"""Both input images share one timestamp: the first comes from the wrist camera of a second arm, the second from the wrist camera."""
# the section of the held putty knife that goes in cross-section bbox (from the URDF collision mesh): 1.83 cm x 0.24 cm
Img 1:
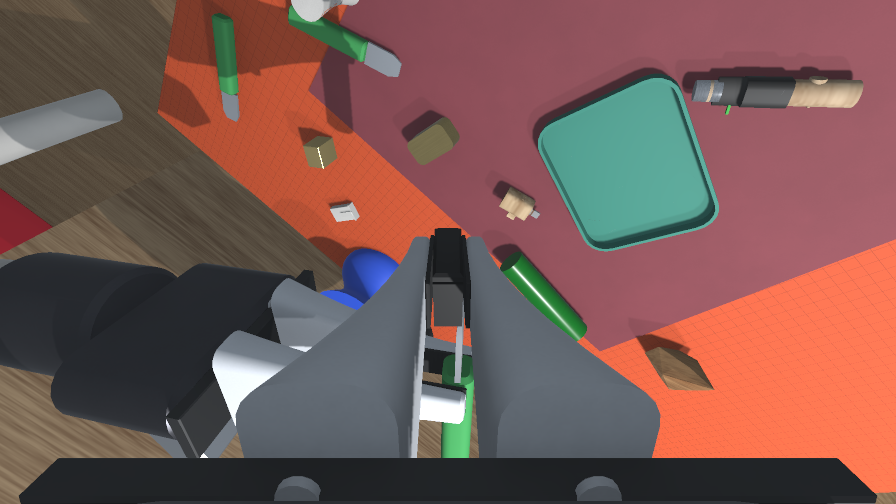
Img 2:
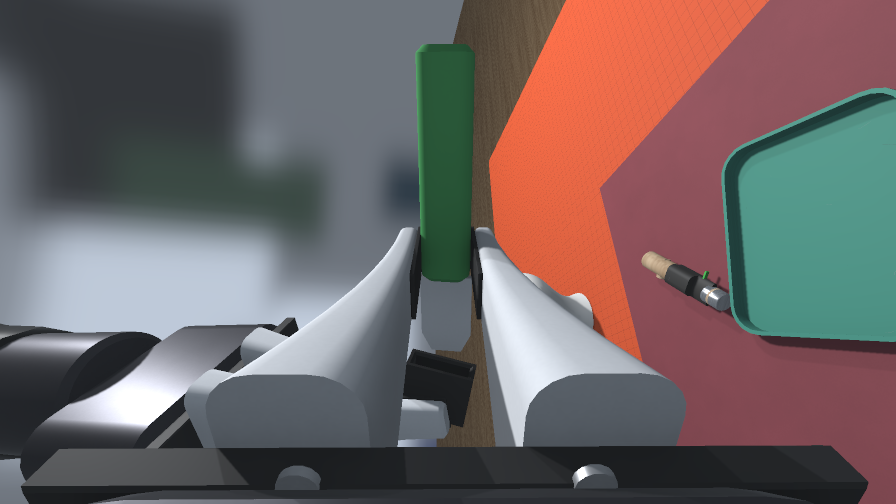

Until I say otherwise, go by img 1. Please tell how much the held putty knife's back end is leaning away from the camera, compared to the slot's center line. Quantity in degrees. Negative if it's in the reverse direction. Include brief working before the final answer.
Leading end at [461, 305]
50 mm back along its center line: [457, 395]
If it were straight, that would be at [458, 381]
The difference has a component of 14.7 px towards the camera
At about 2.0 px/mm, that's 14.7 / 2.0 = 7.4 mm
Its back end leans asin(7.4 / 50) = 9° that way, so its leading end points away from the camera
Final answer: -9
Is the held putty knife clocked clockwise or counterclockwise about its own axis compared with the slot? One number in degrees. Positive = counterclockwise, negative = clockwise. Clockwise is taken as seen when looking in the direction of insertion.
+5
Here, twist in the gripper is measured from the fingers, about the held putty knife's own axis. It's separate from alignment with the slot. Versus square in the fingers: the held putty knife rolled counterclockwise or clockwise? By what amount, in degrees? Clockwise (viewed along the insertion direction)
clockwise, 7 degrees
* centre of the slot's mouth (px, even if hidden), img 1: [448, 299]
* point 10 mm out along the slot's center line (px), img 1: [448, 317]
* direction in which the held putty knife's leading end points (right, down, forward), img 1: [0.02, -0.86, -0.51]
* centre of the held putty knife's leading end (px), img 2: [446, 349]
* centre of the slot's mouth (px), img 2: [441, 364]
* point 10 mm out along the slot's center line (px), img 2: [445, 342]
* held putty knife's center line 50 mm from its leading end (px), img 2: [446, 227]
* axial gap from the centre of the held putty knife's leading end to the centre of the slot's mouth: 3.2 mm
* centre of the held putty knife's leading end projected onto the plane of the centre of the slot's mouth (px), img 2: [445, 356]
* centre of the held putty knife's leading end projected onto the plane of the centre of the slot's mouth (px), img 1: [461, 299]
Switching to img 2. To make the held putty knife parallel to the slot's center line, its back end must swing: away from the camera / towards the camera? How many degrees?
0 degrees
